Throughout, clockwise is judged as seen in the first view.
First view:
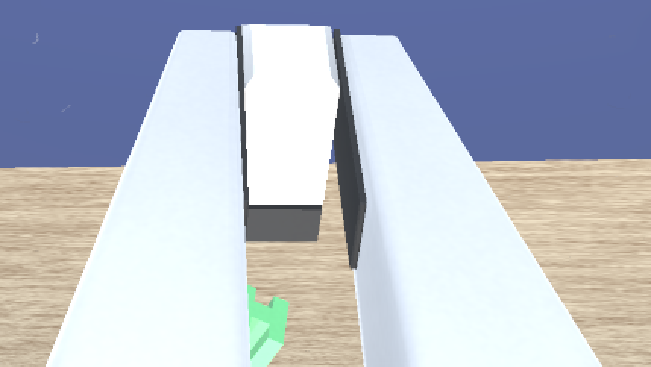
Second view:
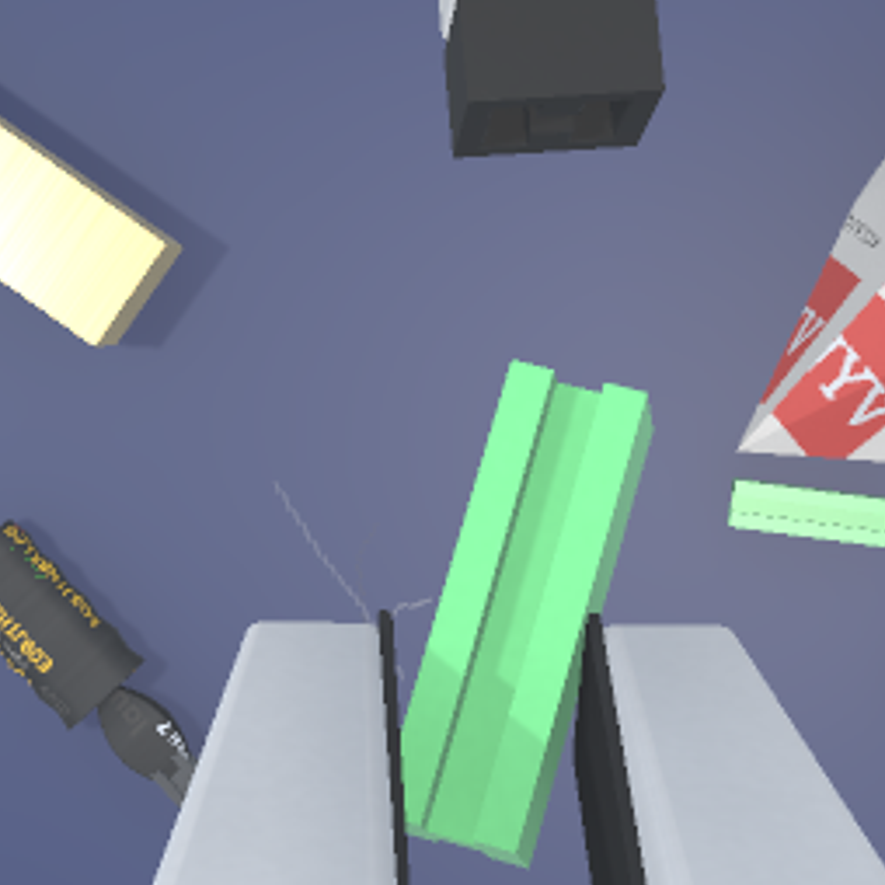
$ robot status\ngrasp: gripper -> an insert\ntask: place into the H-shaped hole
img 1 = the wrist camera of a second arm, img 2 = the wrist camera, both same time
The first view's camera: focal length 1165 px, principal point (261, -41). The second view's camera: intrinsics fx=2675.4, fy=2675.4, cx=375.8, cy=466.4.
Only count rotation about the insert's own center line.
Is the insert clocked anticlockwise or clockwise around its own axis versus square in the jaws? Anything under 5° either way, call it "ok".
clockwise
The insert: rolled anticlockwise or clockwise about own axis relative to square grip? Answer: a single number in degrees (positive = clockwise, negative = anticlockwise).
12
